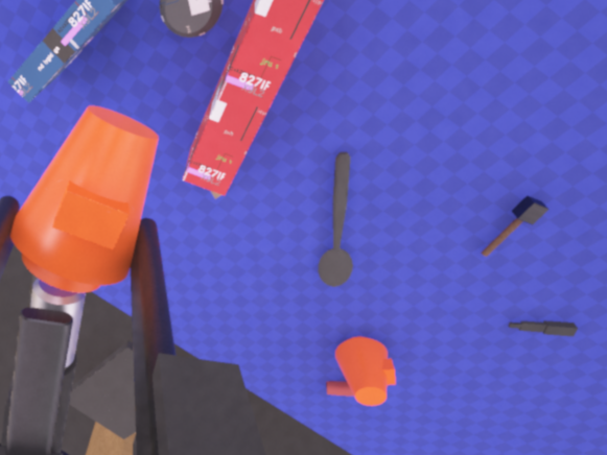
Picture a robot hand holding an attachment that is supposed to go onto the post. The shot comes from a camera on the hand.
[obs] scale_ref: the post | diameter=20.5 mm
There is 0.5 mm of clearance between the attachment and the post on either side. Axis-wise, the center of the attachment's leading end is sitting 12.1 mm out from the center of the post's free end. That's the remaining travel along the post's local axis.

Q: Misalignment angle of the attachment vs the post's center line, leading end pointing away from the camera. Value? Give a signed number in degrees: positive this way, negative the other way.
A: -4
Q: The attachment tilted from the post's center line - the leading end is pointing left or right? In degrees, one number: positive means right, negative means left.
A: -13
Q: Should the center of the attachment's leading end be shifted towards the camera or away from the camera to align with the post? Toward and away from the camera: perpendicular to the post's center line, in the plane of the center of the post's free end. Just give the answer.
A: away
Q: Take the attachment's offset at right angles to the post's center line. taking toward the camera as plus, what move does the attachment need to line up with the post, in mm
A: -6.3 mm
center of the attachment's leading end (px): (62, 266)
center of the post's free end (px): (60, 284)
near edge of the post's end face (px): (58, 296)
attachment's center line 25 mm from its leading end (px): (87, 207)
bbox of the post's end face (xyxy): [38, 272, 81, 297]
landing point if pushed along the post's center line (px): (58, 293)
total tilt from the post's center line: 13°
